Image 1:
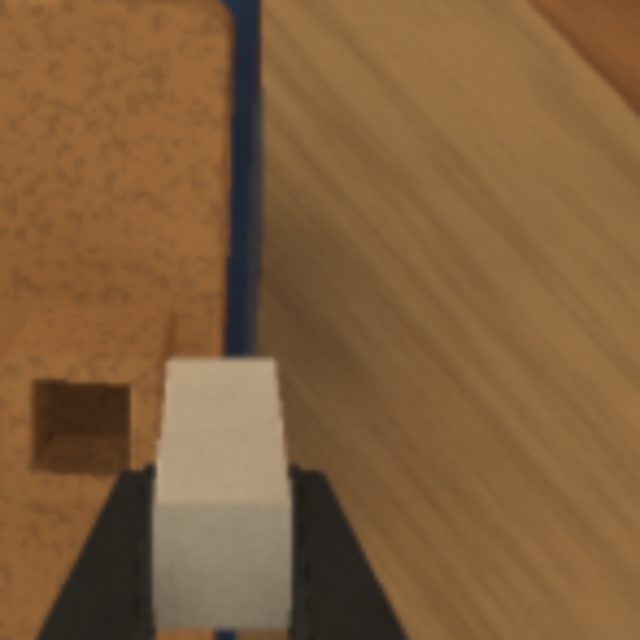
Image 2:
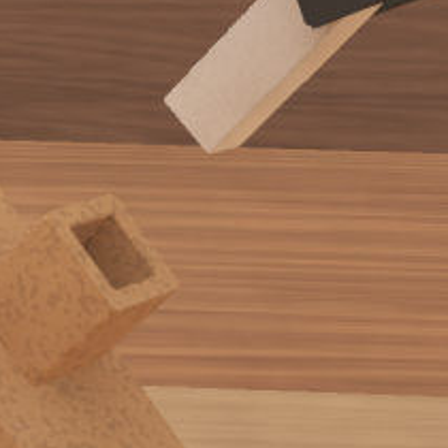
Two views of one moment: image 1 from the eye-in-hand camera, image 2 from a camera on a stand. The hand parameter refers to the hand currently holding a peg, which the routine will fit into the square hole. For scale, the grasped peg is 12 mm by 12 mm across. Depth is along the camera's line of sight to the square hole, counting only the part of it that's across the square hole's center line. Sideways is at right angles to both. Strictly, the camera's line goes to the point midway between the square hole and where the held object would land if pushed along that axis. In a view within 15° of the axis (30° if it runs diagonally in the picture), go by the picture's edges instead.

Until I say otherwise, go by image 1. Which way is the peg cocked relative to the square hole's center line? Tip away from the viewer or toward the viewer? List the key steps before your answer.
Tip at (222, 409)
30 mm back along its center line: (222, 513)
If it were straight, that would be at (199, 523)
The difference has a component of 15.6 px toward the viewer
At about 9.65 px/mm, that's 15.6 / 9.65 = 1.6 mm
Its tail end leans asin(1.6 / 30) = 3° that way, so its tip points away from the viewer
So: away
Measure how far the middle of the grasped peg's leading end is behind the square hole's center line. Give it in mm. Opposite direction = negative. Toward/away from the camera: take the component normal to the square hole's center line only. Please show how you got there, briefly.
Image 1: tip at (222, 409), square hole at (80, 430)
Image 2: tip at (202, 122), square hole at (114, 250)
Let g be the gap along the axis, d the offset away from image 1's camera, and s the offset to the right in image 1
s ≈ 15.3 mm
In image 1 it looks -8.3 mm out along the axis: 0.4 g + 0.91 d - 0.09 s = -8.3
In image 2 it looks 25.1 mm out along the axis: 0.84 g - 0.28 d + 0.47 s = 25.1
Solving: g = 16.4 mm, d = -14.8 mm
So: -14.8
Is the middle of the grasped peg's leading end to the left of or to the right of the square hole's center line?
right
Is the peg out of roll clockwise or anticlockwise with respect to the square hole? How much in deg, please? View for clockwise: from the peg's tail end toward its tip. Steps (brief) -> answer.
Across its tip, its midline runs from (168, 409) to (275, 409)
Matched to the square hole, that would run from (168, 407) to (275, 410)
So it's rolled about 2° anticlockwise
So: anticlockwise, 2°
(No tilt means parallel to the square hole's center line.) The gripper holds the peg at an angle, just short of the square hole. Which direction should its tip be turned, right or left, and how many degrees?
Right, 3 degrees
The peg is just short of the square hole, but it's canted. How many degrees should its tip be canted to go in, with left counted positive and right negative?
-3°
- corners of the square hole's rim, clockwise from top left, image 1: (31, 381), (130, 386), (129, 479), (32, 473)
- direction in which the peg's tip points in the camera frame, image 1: [0.00, -0.26, 0.97]
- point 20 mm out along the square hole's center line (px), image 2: (192, 175)
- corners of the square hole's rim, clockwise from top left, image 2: (70, 226), (114, 213), (158, 273), (115, 289)
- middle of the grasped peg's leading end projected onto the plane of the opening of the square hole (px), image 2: (141, 182)
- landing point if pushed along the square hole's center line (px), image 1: (231, 361)
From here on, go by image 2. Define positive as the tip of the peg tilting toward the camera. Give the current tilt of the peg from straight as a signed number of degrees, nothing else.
4
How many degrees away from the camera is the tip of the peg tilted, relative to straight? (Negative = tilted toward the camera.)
-4°
